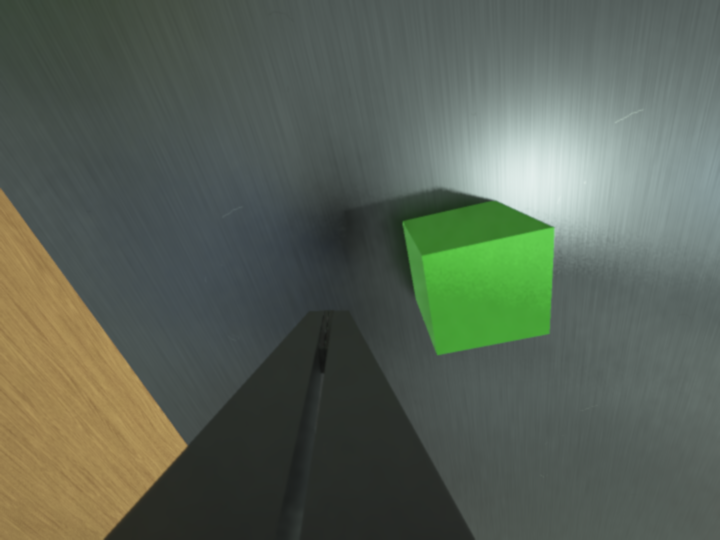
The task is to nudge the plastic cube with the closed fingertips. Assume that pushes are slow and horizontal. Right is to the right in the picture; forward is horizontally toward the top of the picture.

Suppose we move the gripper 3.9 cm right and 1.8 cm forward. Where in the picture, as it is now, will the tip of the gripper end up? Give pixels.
(441, 277)

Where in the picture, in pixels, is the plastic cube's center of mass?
(468, 272)

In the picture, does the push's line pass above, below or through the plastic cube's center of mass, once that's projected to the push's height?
Above it

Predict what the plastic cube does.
It slides, and turns clockwise by about 15° (seen from above).

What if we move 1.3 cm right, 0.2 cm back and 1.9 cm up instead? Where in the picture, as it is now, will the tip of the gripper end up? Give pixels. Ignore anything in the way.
(365, 361)

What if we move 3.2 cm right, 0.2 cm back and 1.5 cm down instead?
(410, 304)
